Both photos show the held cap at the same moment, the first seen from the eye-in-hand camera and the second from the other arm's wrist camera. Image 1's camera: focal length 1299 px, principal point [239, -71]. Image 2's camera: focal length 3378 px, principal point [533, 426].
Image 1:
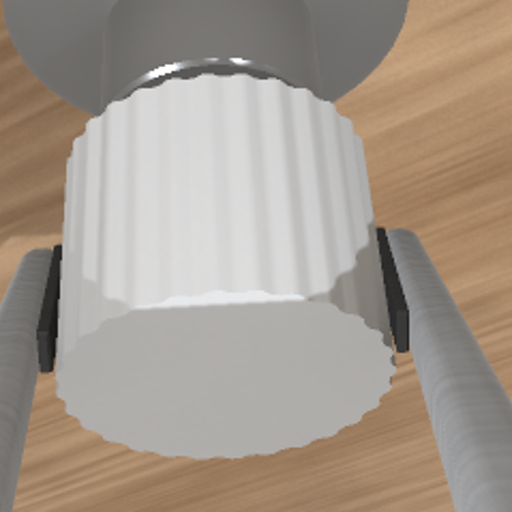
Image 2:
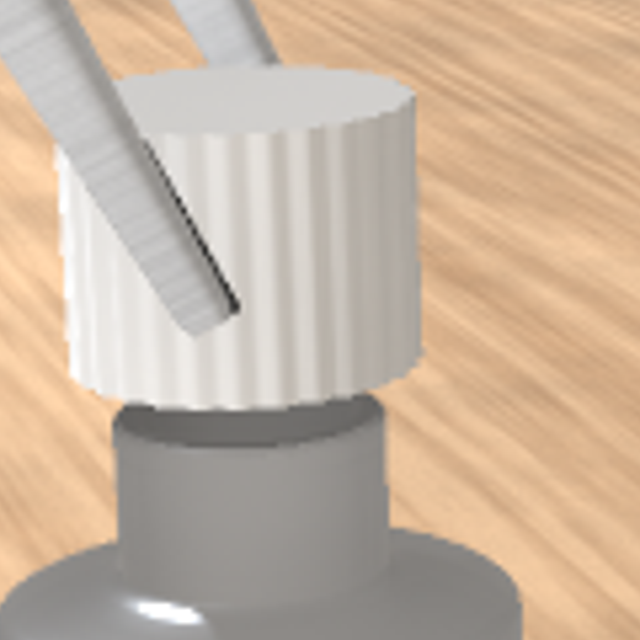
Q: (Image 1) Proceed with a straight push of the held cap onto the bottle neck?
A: Yes. It's lined up and straight, so push it straight on.
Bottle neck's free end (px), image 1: [213, 136]
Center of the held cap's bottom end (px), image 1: [216, 171]
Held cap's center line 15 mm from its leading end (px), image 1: [221, 281]
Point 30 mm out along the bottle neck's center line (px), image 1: [223, 363]
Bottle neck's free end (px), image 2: [249, 410]
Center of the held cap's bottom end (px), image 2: [246, 360]
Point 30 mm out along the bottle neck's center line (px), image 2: [235, 120]
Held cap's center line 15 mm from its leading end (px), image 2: [240, 216]
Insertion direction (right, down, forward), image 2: [0.02, 0.96, 0.29]
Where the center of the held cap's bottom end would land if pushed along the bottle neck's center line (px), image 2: [249, 410]
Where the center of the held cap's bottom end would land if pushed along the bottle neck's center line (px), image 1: [215, 135]
